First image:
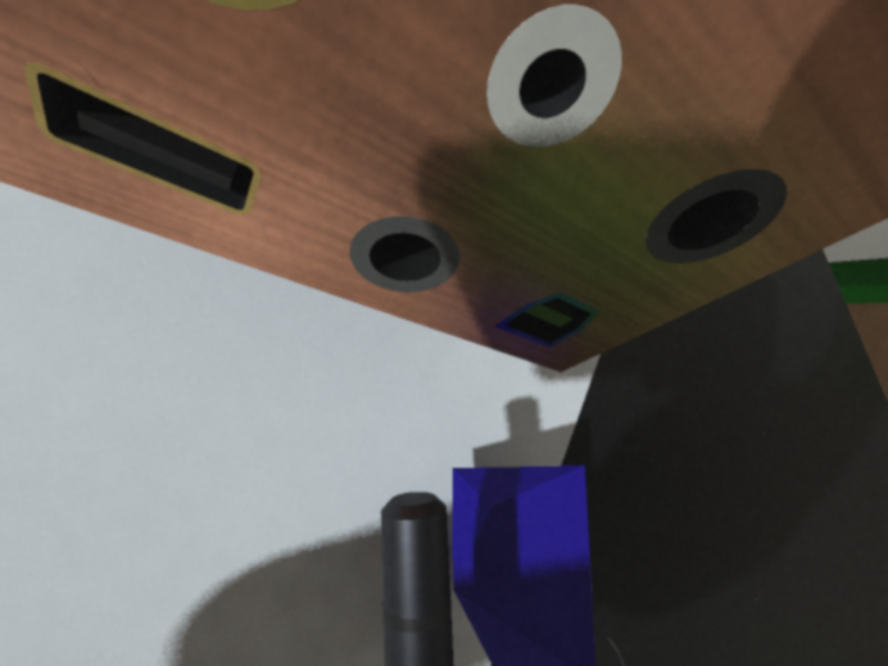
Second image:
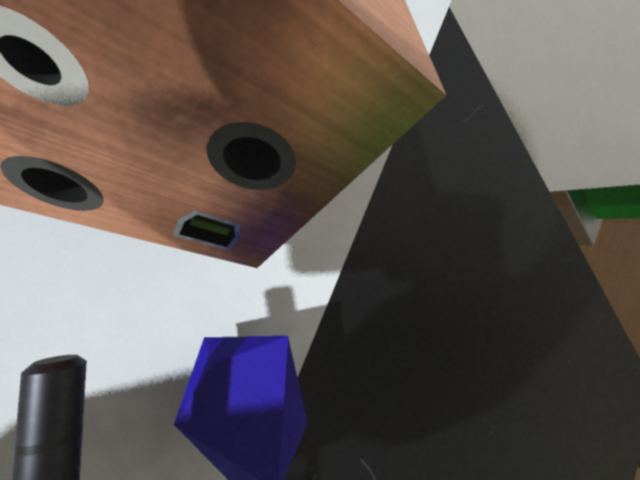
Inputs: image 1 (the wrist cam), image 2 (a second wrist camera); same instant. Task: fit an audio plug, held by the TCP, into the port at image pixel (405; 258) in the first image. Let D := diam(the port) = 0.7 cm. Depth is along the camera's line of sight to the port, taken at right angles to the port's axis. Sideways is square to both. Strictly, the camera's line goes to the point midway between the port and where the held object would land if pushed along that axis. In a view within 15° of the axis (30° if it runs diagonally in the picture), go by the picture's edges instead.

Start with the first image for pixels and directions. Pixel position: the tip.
(413, 498)
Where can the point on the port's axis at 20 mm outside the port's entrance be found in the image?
(394, 469)
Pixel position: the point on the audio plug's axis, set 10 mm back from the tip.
(417, 610)
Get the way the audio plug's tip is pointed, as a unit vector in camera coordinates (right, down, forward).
[-0.05, -0.99, 0.13]
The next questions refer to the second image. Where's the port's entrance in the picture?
(56, 186)
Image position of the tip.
(56, 359)
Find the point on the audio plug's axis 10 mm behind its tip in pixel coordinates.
(50, 440)
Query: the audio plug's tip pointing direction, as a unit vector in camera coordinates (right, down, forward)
[-0.05, -0.99, 0.13]
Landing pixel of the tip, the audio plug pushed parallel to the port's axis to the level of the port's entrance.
(113, 231)
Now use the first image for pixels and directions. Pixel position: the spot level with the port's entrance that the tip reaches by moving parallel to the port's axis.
(418, 321)
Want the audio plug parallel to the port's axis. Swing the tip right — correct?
Yes
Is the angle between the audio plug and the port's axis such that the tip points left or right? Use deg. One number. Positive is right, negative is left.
-4
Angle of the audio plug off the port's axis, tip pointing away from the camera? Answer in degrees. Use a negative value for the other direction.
-24
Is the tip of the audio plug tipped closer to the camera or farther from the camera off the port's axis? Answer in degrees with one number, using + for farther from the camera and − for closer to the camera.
-24
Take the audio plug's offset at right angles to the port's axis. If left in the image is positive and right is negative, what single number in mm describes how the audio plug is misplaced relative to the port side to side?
-1.7 mm
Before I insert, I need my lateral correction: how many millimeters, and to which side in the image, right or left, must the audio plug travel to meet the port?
1.7 mm, left
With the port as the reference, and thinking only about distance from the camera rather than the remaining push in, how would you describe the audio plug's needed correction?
Closer to the camera
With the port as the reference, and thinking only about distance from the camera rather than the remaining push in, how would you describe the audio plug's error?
Further from the camera than the target
